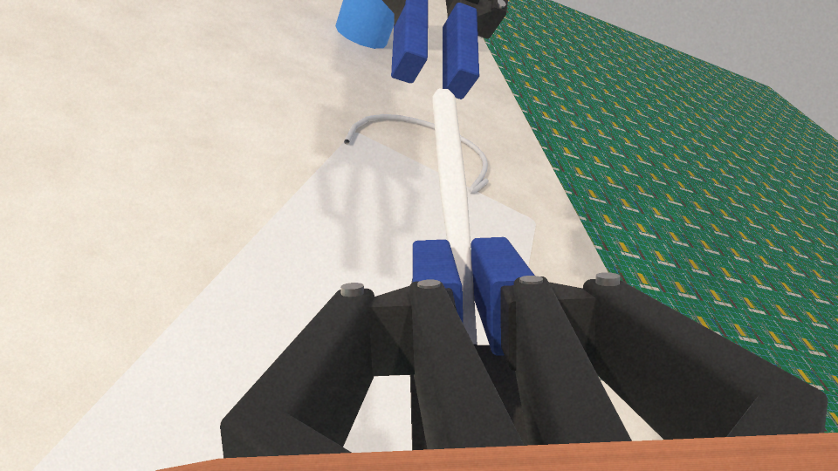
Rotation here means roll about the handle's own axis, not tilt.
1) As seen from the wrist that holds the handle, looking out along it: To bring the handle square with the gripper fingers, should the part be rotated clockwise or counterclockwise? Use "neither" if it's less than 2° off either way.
counterclockwise

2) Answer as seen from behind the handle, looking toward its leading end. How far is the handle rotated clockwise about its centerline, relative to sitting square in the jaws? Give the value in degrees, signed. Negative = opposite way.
+5.8
